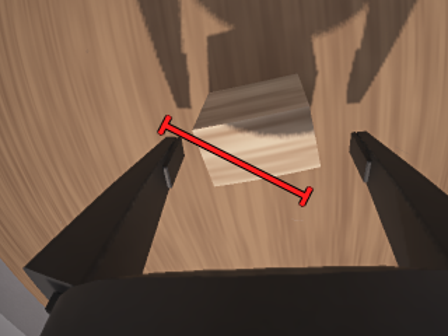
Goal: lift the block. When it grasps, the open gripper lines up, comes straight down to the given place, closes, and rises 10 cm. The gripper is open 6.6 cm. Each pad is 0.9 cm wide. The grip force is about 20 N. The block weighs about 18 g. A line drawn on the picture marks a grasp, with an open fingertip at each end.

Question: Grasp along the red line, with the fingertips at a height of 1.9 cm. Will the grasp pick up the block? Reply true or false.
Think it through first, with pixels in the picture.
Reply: Open fingertips: (164, 125) and (305, 196)
Way in: clear.
The fingers overlap it by 1.4 cm from their tips.
They meet a corner or a slope.
That's too steep for friction to hold.
Answer: false
